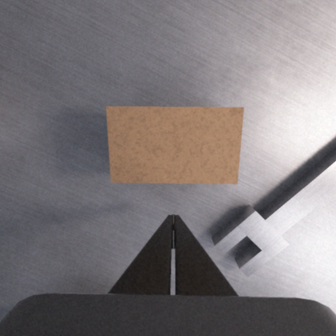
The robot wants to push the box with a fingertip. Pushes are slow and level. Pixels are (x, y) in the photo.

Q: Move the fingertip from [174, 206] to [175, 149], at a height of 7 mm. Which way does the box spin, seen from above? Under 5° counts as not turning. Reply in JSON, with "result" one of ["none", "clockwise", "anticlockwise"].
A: {"result": "none"}
